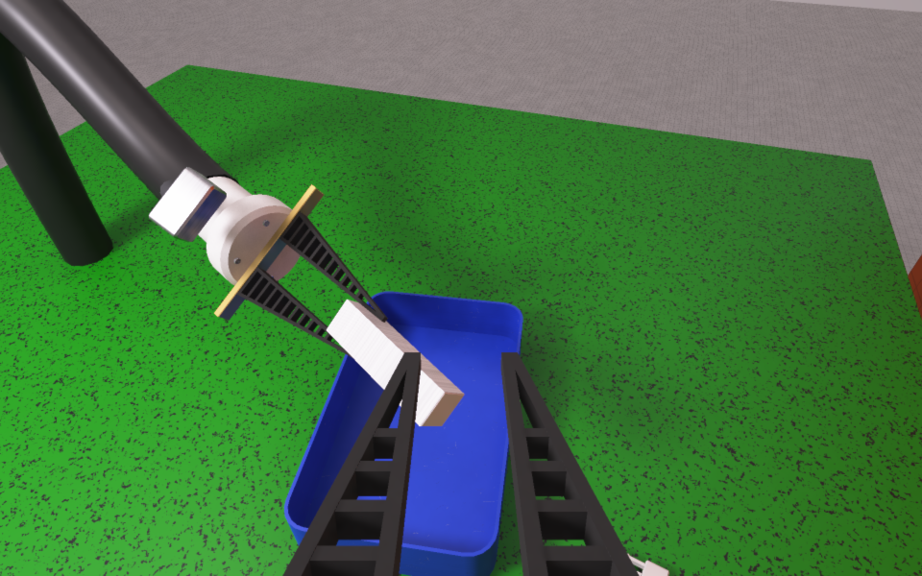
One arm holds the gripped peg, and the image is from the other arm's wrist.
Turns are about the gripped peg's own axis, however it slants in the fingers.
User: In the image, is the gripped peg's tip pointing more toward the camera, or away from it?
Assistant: Toward
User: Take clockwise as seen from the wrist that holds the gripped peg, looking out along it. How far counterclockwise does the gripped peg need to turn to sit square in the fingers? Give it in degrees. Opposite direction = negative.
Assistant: 9
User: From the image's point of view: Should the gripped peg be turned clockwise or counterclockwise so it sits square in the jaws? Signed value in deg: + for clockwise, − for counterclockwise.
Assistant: 9
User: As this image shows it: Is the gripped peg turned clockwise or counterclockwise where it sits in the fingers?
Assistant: Counterclockwise
